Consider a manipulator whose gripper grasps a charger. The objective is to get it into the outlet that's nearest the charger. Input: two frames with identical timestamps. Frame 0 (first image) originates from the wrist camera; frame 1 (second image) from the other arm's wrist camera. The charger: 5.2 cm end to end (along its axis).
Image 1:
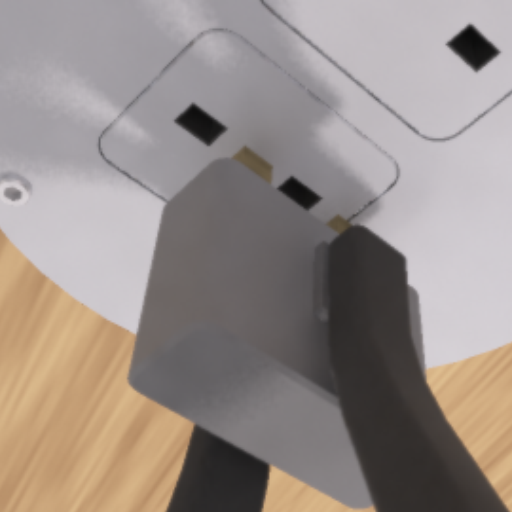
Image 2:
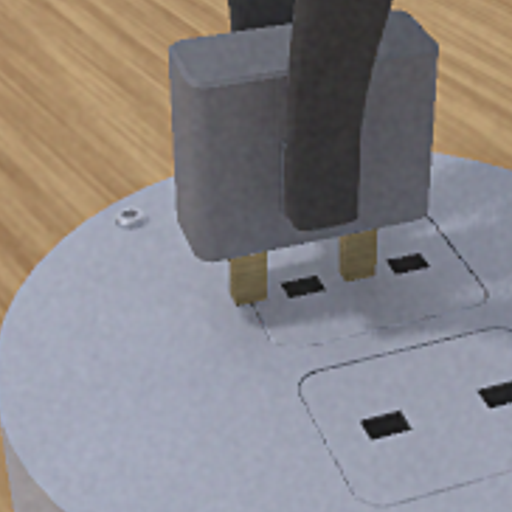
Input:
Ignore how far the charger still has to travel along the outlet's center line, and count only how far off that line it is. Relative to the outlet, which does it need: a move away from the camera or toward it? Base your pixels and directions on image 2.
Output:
away
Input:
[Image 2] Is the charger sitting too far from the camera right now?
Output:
No
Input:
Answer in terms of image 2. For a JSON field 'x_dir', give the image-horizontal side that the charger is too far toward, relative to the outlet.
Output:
left
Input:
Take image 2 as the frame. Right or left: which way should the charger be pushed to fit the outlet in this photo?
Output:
It should be pushed to the right.
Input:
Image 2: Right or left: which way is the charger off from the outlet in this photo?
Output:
It's off to the left.
